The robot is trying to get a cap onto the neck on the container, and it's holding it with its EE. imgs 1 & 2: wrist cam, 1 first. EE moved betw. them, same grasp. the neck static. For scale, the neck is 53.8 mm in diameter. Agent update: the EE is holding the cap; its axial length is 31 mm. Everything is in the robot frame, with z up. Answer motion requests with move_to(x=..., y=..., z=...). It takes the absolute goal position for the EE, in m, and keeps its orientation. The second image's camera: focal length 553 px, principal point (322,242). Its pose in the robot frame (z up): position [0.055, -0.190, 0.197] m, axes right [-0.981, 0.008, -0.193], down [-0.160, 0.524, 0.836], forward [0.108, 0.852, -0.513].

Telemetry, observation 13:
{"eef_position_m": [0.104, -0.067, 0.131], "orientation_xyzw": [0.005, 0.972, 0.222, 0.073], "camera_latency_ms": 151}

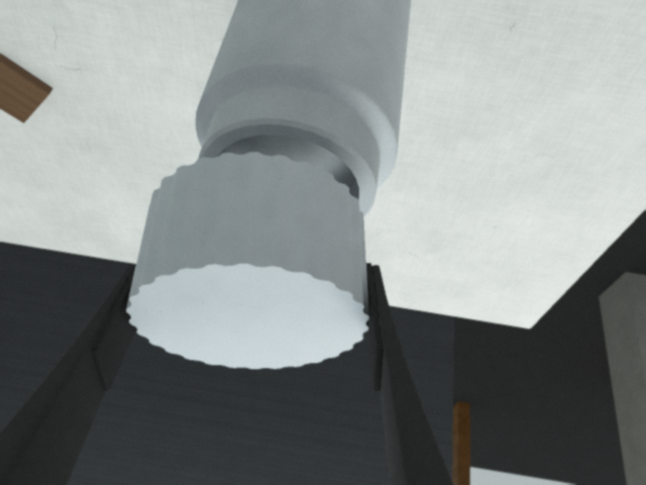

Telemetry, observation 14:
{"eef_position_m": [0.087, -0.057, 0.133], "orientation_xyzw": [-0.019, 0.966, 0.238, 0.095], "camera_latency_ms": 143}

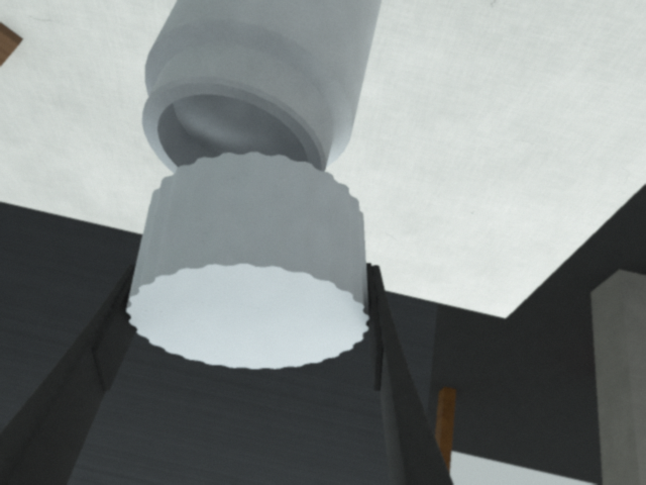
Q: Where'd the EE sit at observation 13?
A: [0.104, -0.067, 0.131]
